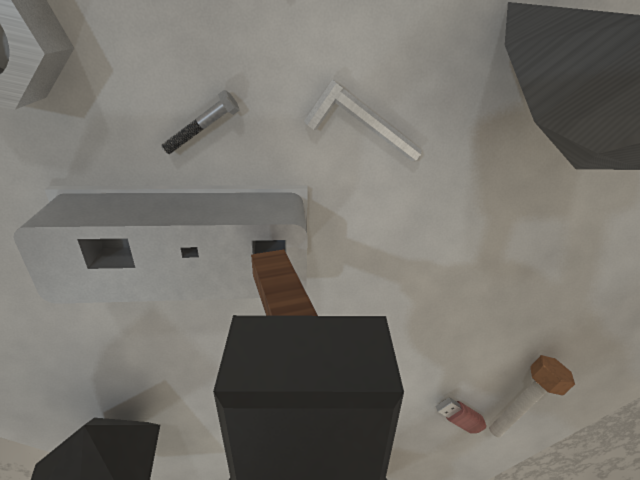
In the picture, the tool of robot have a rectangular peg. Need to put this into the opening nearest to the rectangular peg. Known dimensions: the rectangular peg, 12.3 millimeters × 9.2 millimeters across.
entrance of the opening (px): (269, 251)
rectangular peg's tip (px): (268, 262)
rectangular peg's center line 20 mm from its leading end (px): (281, 293)
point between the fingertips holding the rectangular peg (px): (309, 357)
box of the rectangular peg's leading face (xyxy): [251, 249, 285, 275]
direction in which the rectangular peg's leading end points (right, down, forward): [-0.31, -0.47, 0.82]
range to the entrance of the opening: 14.8 cm
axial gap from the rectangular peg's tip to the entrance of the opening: 7.8 mm
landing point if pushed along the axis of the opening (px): (269, 251)
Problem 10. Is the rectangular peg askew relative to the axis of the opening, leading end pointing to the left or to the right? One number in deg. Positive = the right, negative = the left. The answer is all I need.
-13
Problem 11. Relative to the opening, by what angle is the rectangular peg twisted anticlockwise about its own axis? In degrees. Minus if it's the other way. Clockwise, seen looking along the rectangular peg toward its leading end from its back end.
1
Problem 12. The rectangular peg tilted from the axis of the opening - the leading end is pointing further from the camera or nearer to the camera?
further
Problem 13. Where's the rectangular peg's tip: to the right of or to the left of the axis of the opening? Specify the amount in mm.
0.1 mm left
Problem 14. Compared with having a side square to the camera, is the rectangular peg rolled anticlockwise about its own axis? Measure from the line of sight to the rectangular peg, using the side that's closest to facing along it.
no
